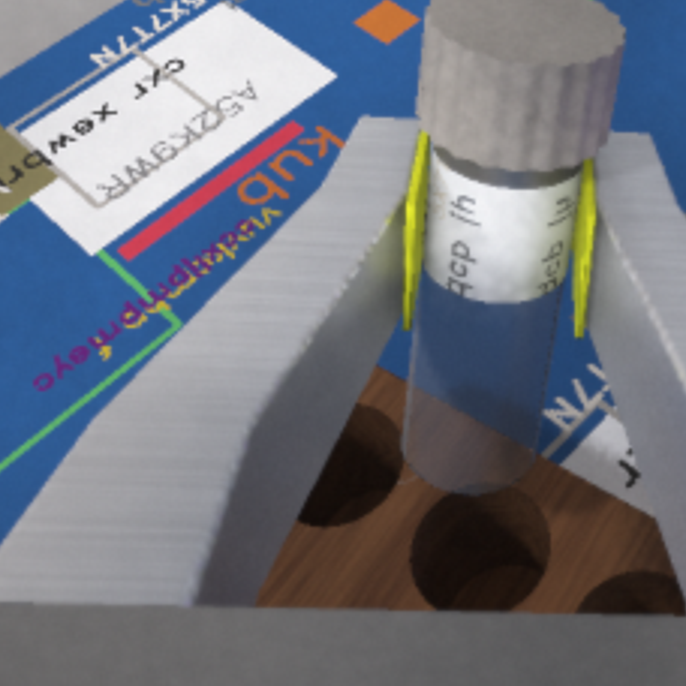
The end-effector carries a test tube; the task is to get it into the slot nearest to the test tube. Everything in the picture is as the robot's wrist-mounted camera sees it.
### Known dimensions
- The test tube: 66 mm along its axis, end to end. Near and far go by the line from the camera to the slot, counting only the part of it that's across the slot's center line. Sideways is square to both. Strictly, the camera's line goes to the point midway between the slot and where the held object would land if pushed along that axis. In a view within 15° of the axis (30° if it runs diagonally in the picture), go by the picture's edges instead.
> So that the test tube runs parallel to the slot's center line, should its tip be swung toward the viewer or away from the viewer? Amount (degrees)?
away, 14°
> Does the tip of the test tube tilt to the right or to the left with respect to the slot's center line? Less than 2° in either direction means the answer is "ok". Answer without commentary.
left
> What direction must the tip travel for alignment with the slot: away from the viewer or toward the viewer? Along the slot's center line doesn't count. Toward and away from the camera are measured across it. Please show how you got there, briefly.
Tip at (469, 449), slot at (480, 548)
Gap along the axis ≈ 14.4 mm
Pushed straight in, it lands at (483, 497)
Its miss has a component of 46.9 px away from the viewer
Scale that way ≈ 6.46 px/mm
Offset = 46.9 / 6.46 = 7.3 mm
Answer: toward
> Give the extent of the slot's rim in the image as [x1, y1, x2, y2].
[409, 482, 550, 619]
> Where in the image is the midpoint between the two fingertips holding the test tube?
(503, 182)
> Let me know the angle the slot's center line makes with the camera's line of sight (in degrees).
26°
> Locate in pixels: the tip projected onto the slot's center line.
(465, 502)
